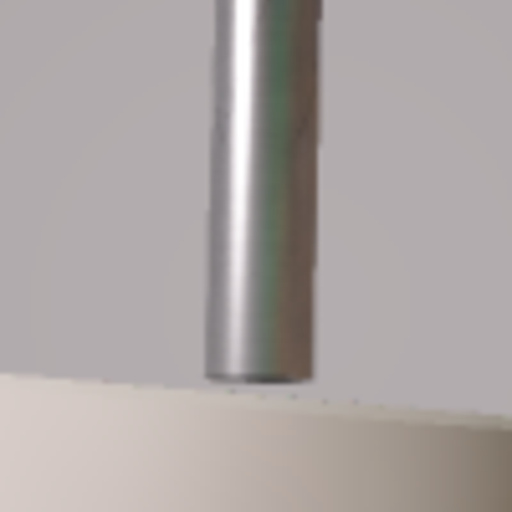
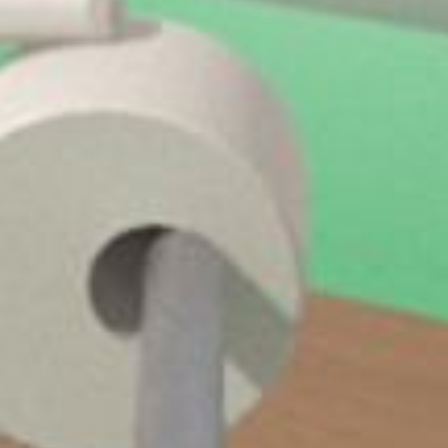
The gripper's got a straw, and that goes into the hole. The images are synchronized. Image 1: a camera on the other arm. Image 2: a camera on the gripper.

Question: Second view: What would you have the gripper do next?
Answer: Swing the straw's rear end 2.3 degrees to the left and 4.0 degrees away from the viewer, pivoting on its tip. Shift the straw 2.8 mm to the left and 3.7 mm away from the viewer. Then guide it straight in.
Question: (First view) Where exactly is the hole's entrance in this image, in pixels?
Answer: (294,398)
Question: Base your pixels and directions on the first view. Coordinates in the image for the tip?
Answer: (258,379)
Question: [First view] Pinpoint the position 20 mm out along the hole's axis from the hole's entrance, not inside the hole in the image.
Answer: (315,143)
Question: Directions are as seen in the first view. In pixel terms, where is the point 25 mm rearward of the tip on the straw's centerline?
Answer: (266,77)
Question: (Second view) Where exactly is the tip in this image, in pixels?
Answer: (182,266)
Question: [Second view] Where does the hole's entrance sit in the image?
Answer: (155,287)
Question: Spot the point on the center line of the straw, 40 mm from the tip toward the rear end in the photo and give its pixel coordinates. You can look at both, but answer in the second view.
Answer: (179,406)
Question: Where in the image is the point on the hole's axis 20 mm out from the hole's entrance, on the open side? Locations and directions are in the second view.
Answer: (142,364)
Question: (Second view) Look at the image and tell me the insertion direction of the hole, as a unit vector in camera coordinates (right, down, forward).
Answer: [0.04, -0.34, 0.94]
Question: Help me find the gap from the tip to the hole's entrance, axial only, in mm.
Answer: 1.2 mm
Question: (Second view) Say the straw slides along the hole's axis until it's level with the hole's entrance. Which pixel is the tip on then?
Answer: (183,262)
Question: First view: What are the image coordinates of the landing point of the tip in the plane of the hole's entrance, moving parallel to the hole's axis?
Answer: (257,395)
